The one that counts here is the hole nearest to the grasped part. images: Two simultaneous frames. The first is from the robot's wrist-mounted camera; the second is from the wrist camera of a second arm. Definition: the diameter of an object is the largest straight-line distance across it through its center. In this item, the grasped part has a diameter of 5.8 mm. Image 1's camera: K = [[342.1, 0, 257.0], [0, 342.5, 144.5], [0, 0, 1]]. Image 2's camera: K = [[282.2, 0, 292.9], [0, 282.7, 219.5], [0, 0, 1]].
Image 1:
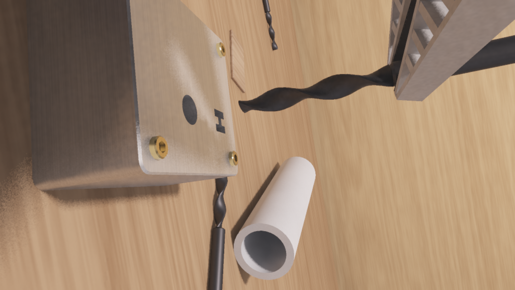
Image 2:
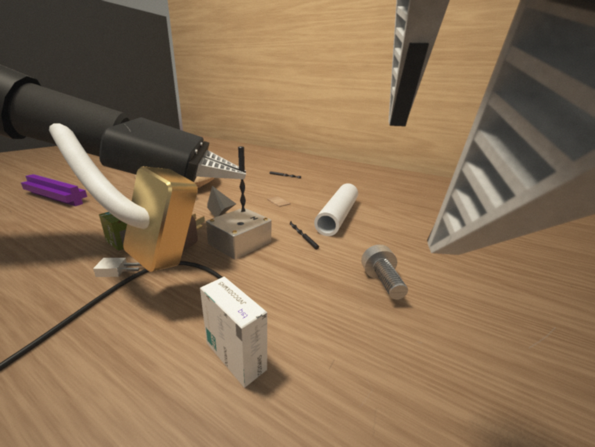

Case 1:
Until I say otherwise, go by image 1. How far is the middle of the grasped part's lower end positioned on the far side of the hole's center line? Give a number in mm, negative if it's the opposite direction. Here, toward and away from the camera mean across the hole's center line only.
3.0
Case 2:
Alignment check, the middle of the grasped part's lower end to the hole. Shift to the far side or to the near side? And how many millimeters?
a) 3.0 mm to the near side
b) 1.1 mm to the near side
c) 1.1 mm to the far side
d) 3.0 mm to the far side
a
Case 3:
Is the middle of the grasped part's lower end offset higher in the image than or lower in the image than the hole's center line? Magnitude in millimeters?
1.9 mm lower
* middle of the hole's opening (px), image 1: (190, 109)
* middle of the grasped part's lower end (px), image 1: (242, 106)
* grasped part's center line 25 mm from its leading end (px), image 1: (340, 86)
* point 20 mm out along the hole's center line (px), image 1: (263, 94)
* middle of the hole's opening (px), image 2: (240, 223)
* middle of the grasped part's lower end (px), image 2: (243, 211)
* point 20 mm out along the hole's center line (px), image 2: (239, 206)
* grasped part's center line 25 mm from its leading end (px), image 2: (242, 188)
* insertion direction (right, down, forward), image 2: [-0.04, 0.90, 0.43]
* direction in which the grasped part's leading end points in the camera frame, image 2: [-0.04, 0.91, 0.41]
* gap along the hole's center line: 13.1 mm
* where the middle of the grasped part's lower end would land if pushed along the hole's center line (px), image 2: (243, 222)
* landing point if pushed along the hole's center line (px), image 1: (196, 116)
